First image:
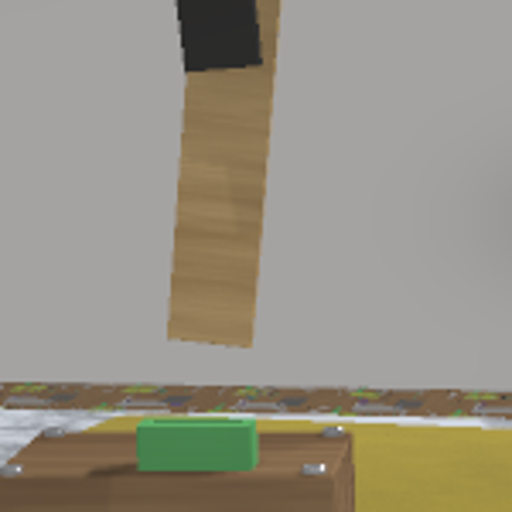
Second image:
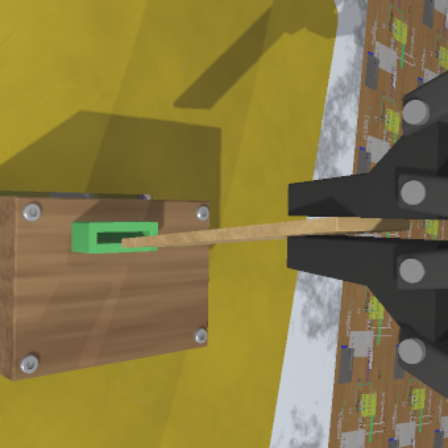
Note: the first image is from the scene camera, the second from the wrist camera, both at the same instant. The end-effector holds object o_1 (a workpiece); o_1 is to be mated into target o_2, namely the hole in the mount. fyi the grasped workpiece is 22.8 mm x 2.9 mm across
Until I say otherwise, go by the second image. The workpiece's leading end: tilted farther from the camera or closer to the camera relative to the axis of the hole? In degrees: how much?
7° farther
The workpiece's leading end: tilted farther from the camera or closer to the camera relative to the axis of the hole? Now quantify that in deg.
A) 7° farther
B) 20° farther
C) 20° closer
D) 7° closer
A
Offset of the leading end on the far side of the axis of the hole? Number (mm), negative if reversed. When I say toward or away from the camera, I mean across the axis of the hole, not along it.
-4
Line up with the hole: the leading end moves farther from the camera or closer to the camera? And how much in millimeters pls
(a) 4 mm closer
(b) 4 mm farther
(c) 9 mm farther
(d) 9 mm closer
b
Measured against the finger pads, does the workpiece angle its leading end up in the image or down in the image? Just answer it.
Down
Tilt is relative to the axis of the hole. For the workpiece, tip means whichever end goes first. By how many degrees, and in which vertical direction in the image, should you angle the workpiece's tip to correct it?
5° up
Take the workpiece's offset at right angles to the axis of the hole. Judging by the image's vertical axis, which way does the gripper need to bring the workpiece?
Up
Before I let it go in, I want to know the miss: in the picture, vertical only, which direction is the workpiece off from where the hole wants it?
Down
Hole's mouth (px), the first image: (196, 422)
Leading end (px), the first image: (209, 342)
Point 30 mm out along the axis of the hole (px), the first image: (193, 311)
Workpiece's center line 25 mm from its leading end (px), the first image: (216, 251)
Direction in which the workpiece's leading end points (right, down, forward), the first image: [-0.11, 0.96, 0.27]
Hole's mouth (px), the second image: (124, 237)
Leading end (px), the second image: (151, 242)
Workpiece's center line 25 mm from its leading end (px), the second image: (192, 239)
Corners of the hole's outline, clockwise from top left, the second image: (97, 232), (150, 231), (150, 241), (97, 243)
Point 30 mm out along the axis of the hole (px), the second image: (176, 241)
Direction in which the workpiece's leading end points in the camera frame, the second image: [-0.52, 0.10, 0.85]
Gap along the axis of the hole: 22 mm
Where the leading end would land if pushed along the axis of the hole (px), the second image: (115, 239)
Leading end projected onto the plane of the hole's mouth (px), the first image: (212, 421)
